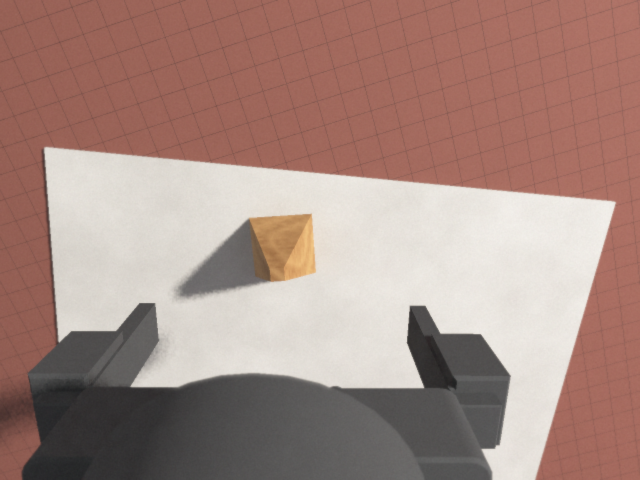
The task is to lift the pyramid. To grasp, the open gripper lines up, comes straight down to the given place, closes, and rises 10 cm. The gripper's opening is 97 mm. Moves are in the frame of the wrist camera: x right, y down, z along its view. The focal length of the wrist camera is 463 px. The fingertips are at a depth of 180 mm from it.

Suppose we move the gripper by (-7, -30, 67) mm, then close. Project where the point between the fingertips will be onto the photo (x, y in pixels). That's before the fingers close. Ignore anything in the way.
(280, 244)

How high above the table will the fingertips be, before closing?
34 mm

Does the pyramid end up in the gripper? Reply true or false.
true
